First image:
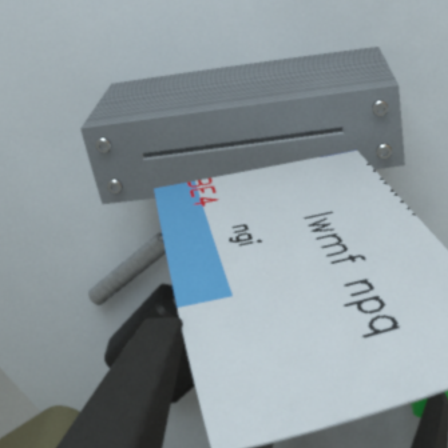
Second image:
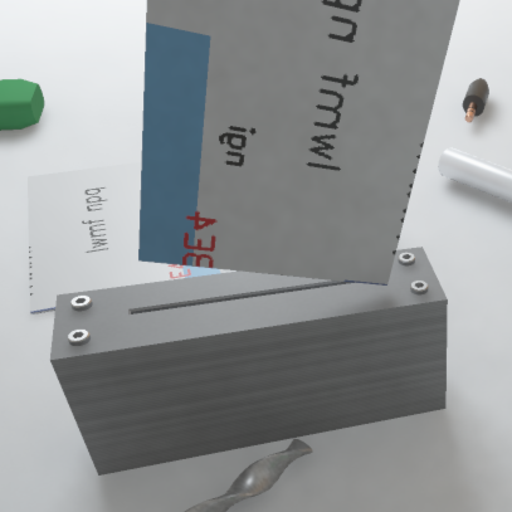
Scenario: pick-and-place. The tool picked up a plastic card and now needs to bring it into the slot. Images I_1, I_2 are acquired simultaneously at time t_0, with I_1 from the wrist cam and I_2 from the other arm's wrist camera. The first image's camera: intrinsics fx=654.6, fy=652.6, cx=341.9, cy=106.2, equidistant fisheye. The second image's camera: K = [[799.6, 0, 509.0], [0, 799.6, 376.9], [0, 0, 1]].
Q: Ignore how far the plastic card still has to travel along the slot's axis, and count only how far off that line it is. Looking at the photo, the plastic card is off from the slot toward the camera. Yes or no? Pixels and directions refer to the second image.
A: Yes
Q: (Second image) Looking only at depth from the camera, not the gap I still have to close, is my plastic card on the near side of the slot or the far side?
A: It's on the near side.
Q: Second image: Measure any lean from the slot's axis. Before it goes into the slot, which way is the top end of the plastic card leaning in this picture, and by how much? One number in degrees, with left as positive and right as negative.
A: -14°
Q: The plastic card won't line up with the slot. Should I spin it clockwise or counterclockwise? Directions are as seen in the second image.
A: Spin it 3° counterclockwise.
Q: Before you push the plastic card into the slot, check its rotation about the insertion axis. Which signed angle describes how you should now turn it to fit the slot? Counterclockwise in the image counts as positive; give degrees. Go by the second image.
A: +3°
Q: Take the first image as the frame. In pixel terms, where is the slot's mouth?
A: (241, 143)
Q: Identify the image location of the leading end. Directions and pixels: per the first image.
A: (257, 170)
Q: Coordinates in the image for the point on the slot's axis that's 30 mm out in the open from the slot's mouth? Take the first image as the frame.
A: (234, 199)
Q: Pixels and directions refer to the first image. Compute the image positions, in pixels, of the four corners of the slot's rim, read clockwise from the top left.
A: (146, 154), (338, 128), (338, 132), (147, 158)
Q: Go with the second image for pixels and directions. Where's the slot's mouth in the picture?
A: (255, 294)
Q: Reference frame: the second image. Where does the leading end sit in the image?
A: (270, 273)
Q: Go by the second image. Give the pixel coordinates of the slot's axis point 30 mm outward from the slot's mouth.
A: (233, 177)
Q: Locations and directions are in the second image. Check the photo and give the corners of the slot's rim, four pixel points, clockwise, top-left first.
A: (135, 309), (365, 277), (366, 280), (135, 312)
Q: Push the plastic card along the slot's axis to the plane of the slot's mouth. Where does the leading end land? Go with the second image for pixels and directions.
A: (274, 302)
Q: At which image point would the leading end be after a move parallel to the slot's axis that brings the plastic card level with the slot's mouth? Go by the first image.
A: (258, 156)
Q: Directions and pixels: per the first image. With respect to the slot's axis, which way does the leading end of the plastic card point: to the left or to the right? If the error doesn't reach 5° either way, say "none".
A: Left
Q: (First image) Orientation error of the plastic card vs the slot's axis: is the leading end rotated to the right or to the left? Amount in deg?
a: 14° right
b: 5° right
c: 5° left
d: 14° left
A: d
